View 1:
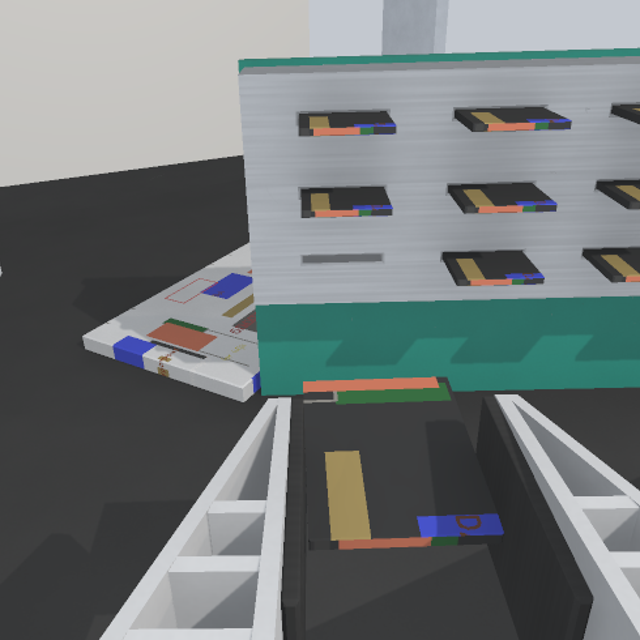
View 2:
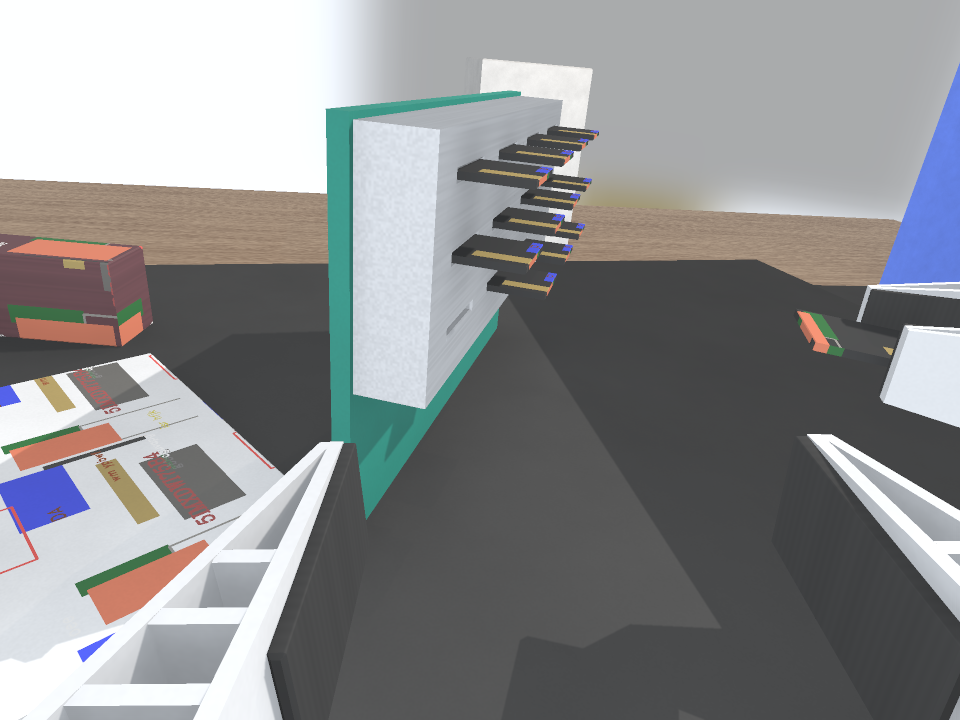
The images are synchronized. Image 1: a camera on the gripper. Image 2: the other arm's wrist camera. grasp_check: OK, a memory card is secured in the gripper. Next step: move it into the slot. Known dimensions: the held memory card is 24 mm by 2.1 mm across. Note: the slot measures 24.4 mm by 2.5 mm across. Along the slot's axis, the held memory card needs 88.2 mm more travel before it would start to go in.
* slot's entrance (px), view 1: (342, 259)
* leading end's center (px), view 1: (374, 383)
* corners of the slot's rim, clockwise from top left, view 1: (302, 256), (382, 254), (382, 262), (302, 264)
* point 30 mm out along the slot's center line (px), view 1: (348, 302)
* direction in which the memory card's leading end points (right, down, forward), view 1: [-0.02, -0.53, 0.85]
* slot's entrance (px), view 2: (460, 319)
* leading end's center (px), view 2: (803, 328)
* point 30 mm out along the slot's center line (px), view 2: (564, 337)
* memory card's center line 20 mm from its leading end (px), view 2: (888, 346)
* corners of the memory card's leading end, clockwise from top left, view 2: (795, 308), (815, 342), (812, 350), (792, 315)
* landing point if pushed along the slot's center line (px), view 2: (464, 272)
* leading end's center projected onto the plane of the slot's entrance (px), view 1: (343, 216)
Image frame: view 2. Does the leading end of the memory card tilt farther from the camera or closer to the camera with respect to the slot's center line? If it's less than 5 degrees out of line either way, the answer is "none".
none
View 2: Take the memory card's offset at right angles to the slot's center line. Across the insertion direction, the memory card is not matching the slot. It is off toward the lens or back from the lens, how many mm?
Toward the lens, 4 mm.
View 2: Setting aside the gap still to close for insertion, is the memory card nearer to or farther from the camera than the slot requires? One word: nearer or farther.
nearer
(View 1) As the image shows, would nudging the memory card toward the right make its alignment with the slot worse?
Yes
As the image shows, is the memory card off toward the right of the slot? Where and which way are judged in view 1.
Yes
